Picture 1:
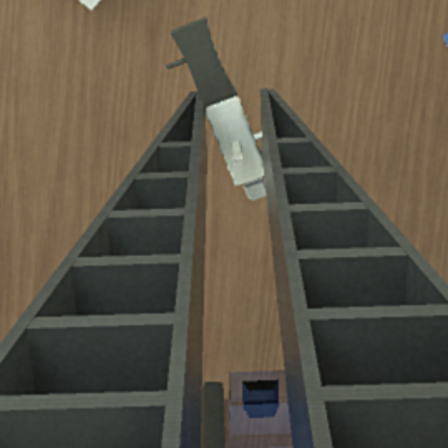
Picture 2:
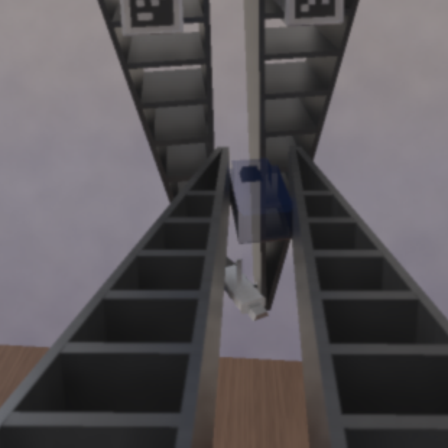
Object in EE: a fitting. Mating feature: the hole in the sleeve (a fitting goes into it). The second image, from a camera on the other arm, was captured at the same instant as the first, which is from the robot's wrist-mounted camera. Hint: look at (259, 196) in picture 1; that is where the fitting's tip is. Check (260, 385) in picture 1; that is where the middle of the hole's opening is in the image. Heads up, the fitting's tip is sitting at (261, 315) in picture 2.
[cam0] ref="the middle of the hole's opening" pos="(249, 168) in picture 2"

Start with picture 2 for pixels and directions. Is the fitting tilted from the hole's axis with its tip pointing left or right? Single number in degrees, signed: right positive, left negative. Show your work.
Tip at (261, 315)
20 mm back along its center line: (235, 283)
If it were straight, that would be at (252, 275)
The difference has a component of 18.7 px left
At about 2.81 px/mm, that's 18.7 / 2.81 = 6.7 mm
Its rear end leans asin(6.7 / 20) = 20° that way, so its tip points right
Final answer: +20
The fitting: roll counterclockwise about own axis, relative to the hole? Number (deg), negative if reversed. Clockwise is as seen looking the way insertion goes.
+1
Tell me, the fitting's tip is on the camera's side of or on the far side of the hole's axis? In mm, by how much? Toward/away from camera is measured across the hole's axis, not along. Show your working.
Picture 2: tip at (261, 315), hole at (249, 168)
Picture 1: tip at (259, 196), hole at (260, 385)
Let g be the gap along the axis, d the offset away from picture 2's camera, and s the offset to the right in picture 2
s ≈ -7.6 mm
In picture 2 it looks -45.4 mm out along the axis: 0.48 g - 0.88 d - 0.04 s = -45.4
In picture 1 it looks 40.2 mm out along the axis: 0.68 g + 0.72 d - 0.12 s = 40.2
Solving: g = 1.8 mm, d = 52.9 mm
Final answer: 52.9 mm to the far side
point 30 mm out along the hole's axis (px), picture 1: (255, 238)
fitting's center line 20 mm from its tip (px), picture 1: (230, 127)
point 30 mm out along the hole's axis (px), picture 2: (237, 128)
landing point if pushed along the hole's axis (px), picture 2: (262, 319)
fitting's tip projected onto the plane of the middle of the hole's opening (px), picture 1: (259, 201)
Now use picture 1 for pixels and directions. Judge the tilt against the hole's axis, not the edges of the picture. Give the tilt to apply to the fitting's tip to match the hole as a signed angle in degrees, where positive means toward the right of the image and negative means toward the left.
-19°
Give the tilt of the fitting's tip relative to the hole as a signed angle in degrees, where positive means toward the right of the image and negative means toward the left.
+19°
